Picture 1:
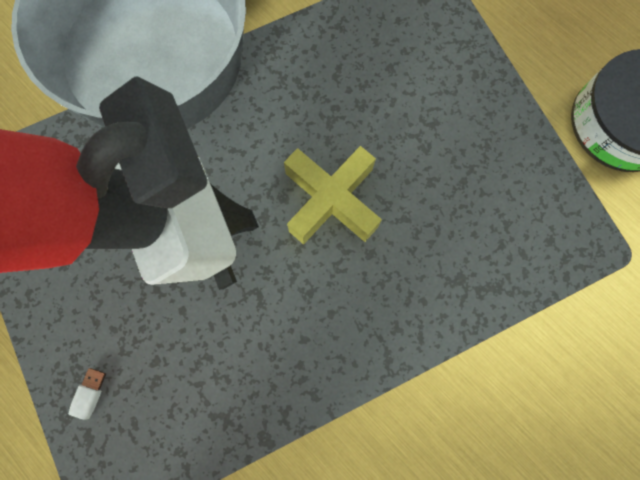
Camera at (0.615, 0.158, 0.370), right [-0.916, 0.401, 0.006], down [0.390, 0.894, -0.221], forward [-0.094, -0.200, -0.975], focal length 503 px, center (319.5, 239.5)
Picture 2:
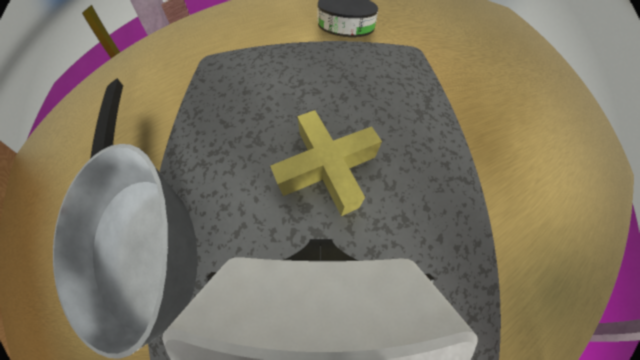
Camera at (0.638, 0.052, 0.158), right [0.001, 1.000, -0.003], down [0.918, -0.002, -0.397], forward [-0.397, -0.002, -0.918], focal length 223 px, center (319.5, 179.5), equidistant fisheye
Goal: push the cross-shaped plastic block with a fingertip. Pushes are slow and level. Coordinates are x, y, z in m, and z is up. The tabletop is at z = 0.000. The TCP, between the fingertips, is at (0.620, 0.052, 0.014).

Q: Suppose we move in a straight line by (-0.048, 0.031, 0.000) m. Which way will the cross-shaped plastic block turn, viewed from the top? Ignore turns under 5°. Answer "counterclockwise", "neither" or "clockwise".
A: counterclockwise
